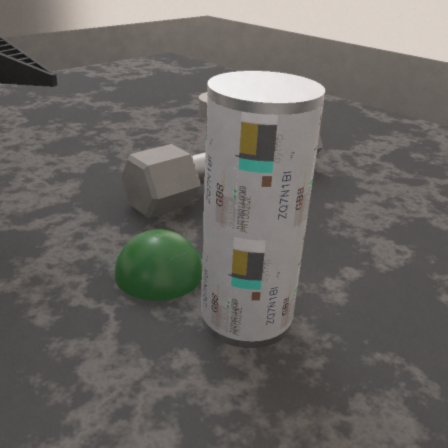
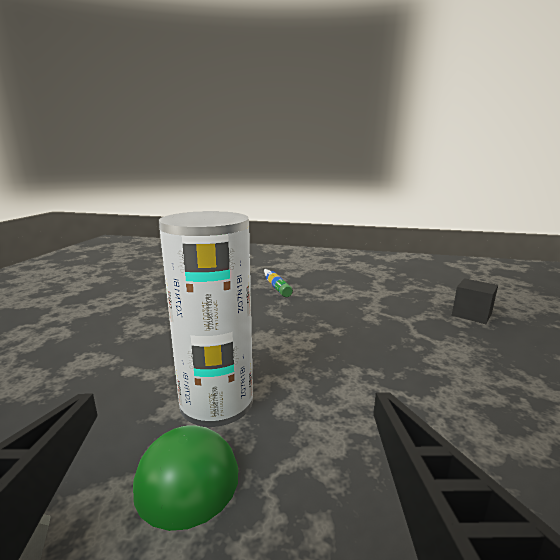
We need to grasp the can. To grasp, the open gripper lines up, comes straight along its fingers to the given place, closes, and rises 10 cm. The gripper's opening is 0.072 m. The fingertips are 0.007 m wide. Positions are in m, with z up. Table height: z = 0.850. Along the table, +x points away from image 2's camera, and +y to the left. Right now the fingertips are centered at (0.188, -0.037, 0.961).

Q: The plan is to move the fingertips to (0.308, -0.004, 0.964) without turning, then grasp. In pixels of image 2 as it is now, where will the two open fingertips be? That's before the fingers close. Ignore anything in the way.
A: (138, 259) and (265, 259)

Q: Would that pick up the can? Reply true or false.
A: false

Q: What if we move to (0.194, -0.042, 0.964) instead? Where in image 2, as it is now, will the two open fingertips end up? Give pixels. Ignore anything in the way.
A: (122, 379) and (387, 378)

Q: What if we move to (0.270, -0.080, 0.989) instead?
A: (270, 231) and (430, 232)

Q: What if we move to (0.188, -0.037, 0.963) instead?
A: (94, 400) and (375, 399)

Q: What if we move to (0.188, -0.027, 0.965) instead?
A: (50, 393) and (334, 392)

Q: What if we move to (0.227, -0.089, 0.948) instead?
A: (290, 365) and (482, 364)

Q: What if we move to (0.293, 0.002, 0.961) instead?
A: (116, 272) and (251, 272)

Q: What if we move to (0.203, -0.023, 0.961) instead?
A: (70, 370) and (312, 369)
